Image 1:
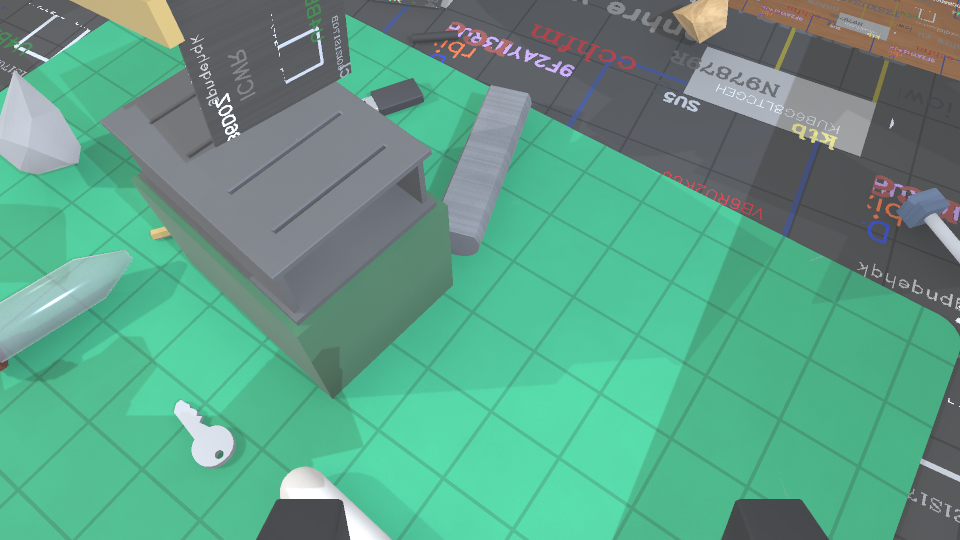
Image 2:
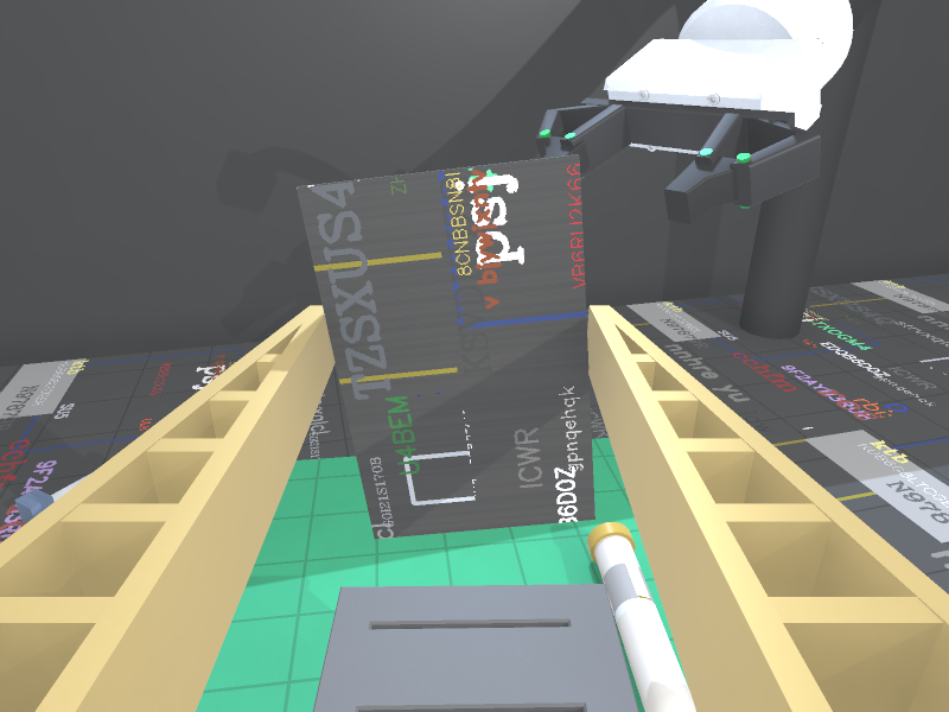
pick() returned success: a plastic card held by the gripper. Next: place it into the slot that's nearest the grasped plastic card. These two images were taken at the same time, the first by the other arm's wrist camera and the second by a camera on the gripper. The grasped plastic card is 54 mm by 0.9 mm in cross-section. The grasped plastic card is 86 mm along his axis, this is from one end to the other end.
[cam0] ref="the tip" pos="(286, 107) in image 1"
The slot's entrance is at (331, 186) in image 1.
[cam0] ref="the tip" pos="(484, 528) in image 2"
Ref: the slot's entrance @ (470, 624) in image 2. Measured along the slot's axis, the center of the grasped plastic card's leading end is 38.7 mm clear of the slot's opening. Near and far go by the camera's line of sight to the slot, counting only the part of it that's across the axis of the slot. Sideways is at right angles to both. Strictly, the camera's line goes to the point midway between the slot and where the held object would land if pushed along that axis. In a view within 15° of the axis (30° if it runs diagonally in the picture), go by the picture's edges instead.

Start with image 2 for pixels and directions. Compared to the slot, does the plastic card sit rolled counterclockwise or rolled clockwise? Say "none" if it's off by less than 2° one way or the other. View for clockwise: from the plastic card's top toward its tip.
none

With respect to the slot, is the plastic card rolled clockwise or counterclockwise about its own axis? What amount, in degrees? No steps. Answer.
1° clockwise

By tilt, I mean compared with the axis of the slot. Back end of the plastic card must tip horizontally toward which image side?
Right

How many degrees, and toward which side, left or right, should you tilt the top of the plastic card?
6 degrees, right

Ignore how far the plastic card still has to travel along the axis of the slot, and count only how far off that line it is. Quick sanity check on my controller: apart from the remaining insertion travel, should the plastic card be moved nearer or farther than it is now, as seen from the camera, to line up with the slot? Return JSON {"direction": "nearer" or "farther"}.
{"direction": "farther"}

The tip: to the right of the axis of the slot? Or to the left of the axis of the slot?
right

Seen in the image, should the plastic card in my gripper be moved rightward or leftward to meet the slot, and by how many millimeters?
Leftward, 3.6 mm
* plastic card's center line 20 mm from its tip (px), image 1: (275, 55)
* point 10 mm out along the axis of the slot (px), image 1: (326, 169)
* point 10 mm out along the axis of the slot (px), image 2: (470, 596)
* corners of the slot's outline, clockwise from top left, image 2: (374, 623), (565, 620), (565, 625), (373, 627)
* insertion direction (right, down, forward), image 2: [0.00, 0.91, 0.42]
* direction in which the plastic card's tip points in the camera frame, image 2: [0.11, 0.90, 0.42]
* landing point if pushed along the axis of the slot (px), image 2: (483, 643)
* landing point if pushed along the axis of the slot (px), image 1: (313, 182)

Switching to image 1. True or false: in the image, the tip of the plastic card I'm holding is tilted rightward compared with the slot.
False

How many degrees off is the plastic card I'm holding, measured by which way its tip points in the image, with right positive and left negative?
-6°
